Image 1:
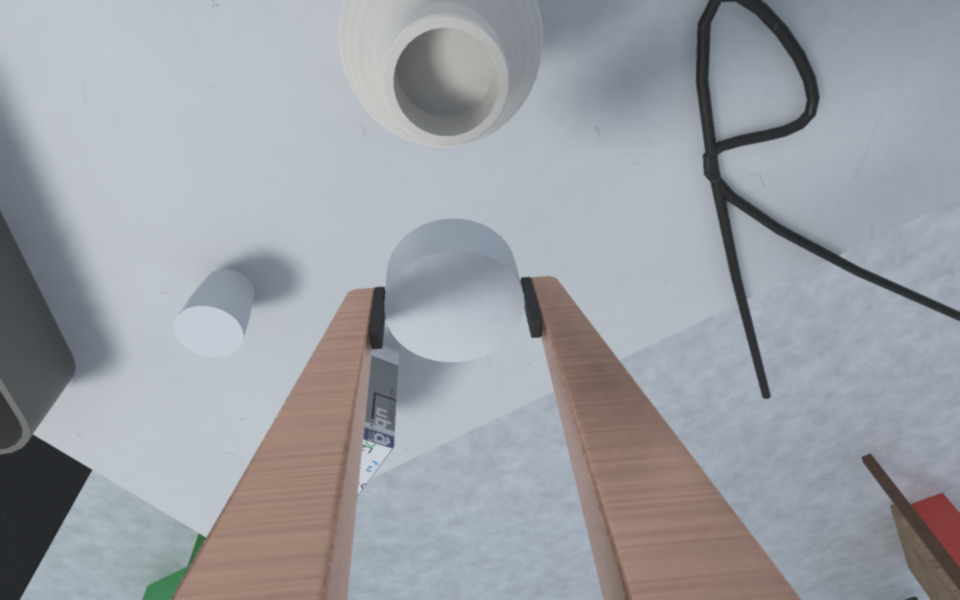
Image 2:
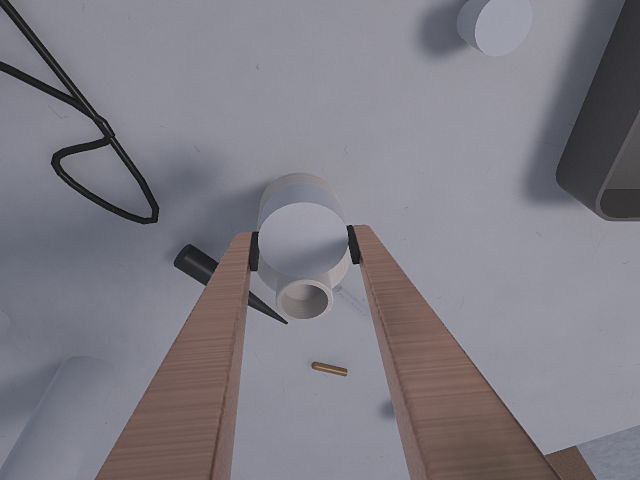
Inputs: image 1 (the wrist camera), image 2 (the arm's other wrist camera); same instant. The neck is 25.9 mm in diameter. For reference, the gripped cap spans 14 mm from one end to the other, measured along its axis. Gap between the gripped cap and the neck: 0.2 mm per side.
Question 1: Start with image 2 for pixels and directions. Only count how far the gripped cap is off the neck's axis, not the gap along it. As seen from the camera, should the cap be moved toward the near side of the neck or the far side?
far
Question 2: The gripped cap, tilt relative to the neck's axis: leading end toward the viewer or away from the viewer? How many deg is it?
1 degree away
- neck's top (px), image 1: (446, 84)
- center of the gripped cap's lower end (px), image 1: (452, 275)
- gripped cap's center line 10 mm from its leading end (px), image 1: (454, 299)
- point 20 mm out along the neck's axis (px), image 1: (450, 117)
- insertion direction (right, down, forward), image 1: [-0.08, -0.58, 0.81]
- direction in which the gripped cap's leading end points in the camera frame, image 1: [-0.09, -0.59, 0.80]
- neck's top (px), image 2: (304, 302)
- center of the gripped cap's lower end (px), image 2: (302, 221)
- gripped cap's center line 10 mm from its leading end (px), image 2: (303, 236)
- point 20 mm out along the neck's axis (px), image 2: (306, 337)
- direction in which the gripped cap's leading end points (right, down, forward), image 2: [-0.06, -0.55, 0.83]
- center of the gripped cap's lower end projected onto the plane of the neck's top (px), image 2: (302, 218)
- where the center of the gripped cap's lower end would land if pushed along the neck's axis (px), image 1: (451, 269)
